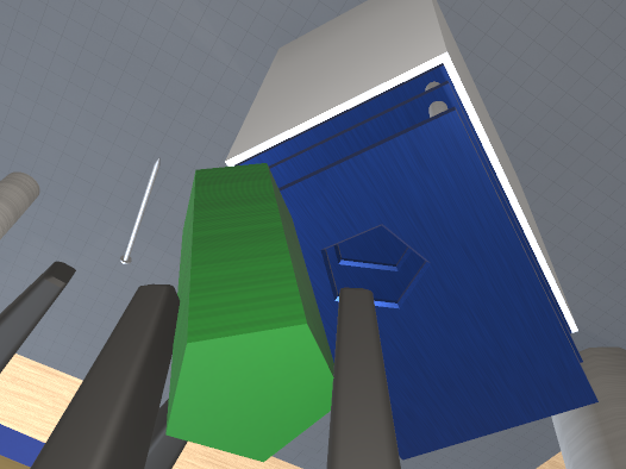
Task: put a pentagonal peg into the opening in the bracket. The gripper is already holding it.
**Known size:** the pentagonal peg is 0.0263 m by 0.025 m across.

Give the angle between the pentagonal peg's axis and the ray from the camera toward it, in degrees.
26
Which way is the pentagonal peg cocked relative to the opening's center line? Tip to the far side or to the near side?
Far side
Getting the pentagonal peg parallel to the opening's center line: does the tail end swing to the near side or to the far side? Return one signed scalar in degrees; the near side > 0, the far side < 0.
-10
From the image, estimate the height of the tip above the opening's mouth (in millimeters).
10.6
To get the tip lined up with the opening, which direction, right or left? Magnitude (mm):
37.7 mm right
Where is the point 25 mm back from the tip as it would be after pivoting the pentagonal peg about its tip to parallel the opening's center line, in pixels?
x=210, y=277
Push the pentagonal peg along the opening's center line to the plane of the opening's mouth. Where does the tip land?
x=245, y=186
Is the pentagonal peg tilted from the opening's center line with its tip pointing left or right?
Left
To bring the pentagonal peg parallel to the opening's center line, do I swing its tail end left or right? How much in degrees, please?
14° left
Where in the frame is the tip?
x=236, y=209
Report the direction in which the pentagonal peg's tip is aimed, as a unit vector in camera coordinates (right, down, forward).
[-0.25, -0.40, 0.88]
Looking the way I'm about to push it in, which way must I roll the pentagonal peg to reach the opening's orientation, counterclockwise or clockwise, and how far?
Counterclockwise, 28°.
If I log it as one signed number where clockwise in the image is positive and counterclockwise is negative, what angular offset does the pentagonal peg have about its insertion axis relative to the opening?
28°
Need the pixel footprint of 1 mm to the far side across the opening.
2.8
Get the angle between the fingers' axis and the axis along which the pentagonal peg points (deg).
26
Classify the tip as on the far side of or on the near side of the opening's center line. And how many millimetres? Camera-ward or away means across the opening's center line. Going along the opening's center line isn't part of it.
20.7 mm to the near side
